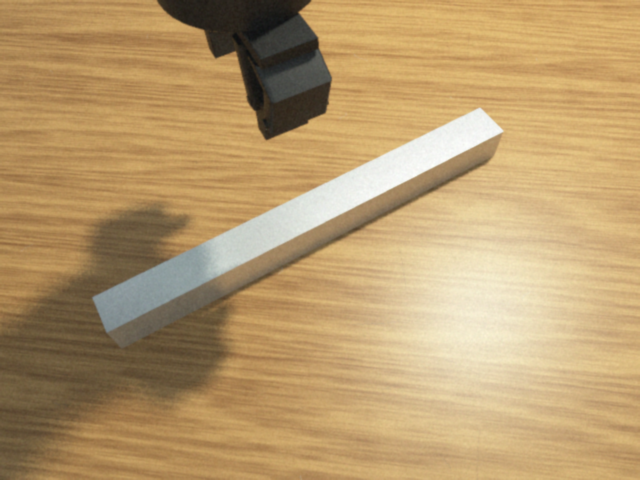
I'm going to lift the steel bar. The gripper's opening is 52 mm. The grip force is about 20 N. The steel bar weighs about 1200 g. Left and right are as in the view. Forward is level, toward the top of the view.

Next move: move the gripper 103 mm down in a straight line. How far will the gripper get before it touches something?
About 87 mm
